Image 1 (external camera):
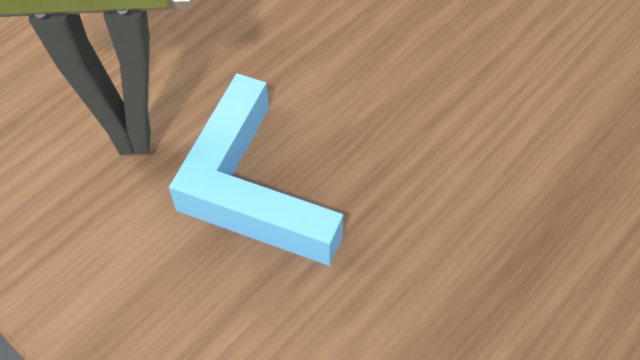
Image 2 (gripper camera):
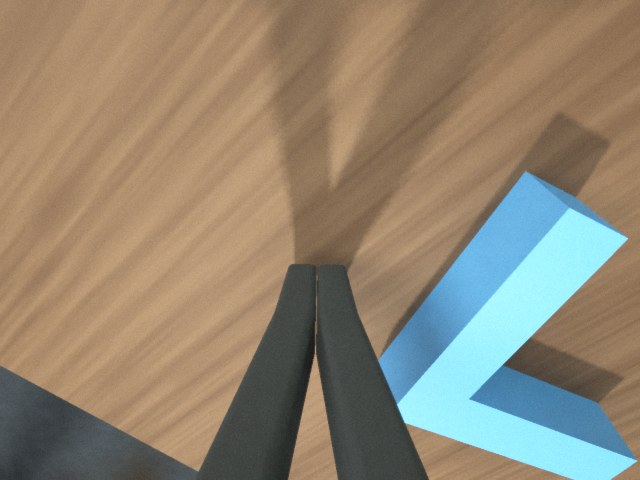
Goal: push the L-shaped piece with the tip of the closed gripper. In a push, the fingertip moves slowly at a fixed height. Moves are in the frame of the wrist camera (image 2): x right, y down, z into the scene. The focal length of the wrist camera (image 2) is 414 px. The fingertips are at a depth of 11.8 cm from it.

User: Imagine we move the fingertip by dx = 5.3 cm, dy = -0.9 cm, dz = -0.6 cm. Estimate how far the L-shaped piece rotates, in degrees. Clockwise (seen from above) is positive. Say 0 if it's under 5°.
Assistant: 20
